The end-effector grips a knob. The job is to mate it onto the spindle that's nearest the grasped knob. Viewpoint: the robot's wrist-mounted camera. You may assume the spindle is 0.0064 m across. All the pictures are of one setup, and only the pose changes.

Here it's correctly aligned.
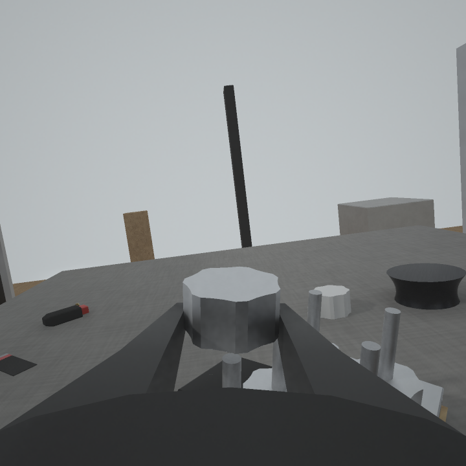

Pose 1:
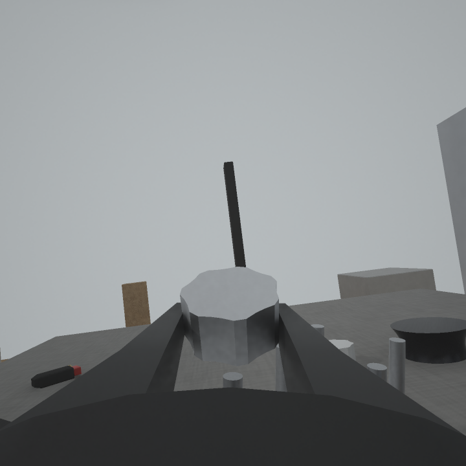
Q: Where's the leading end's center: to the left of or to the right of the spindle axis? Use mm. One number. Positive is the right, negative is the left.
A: -0.1

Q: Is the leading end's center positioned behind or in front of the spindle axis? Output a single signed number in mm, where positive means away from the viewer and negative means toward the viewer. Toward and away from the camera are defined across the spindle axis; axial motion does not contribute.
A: +3.2

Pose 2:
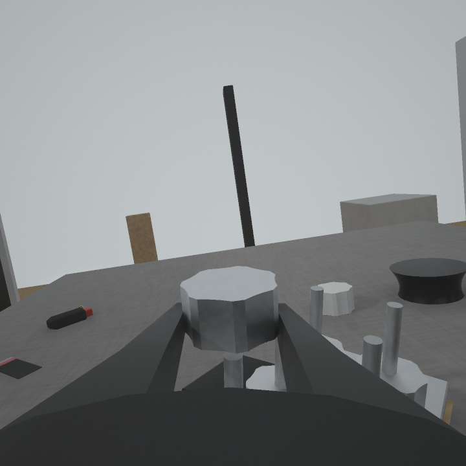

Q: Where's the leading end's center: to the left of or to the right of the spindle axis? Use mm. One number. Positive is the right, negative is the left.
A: 0.0

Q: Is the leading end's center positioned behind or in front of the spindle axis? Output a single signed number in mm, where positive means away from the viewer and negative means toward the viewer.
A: 0.0

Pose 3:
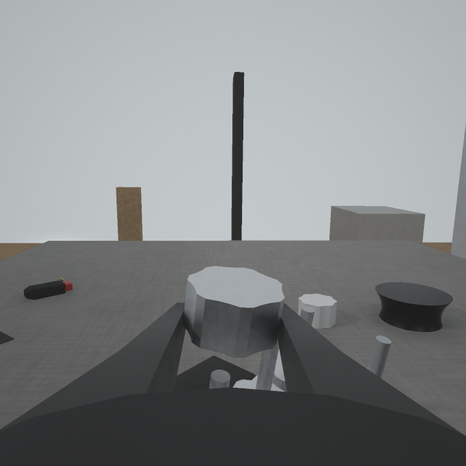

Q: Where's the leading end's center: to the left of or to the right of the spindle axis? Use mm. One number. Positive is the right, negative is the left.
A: +0.9

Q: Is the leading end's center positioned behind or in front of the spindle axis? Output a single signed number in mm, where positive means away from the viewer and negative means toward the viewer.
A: +4.1

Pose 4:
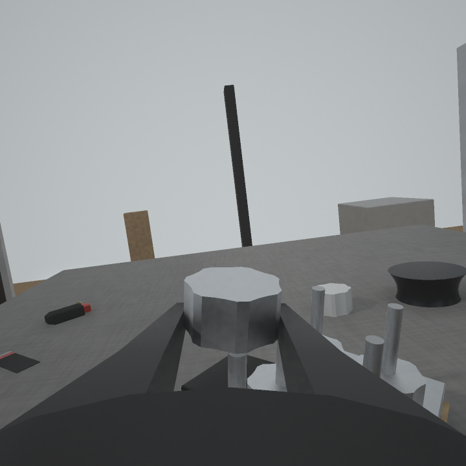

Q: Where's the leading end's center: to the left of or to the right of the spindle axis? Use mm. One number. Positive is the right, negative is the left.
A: -2.0

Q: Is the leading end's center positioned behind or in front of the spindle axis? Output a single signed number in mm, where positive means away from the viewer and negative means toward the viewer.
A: -1.8

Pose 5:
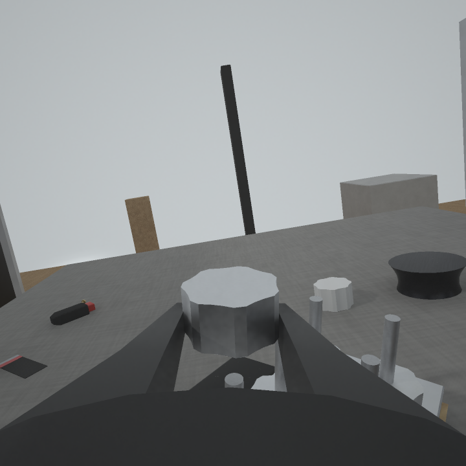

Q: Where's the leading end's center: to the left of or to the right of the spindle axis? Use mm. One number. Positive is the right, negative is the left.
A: 0.0

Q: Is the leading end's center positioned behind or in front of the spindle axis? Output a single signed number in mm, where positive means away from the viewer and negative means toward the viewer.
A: +0.1

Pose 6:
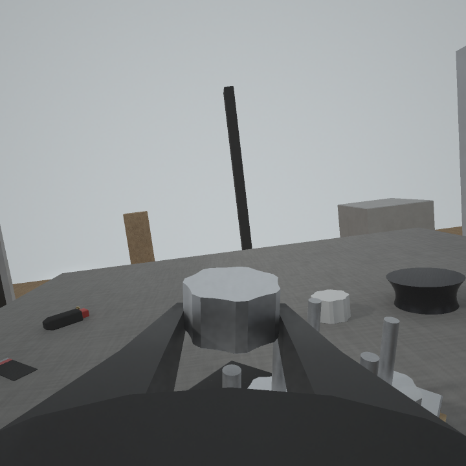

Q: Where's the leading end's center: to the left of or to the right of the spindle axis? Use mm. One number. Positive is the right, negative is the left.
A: 0.0

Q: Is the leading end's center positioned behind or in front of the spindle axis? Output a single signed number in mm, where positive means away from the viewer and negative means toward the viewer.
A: -0.1

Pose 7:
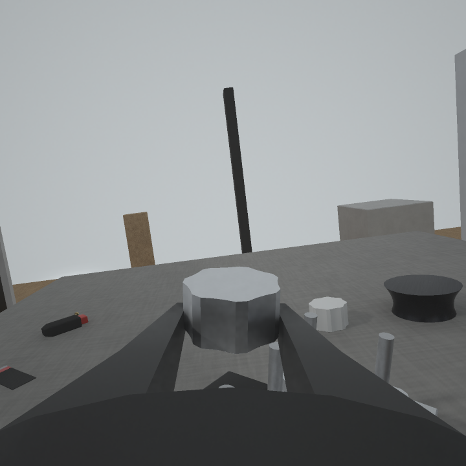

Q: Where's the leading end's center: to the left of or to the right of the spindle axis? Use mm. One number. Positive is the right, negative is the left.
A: +1.7

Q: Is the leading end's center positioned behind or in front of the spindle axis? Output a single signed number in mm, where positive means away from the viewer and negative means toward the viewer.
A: +0.5
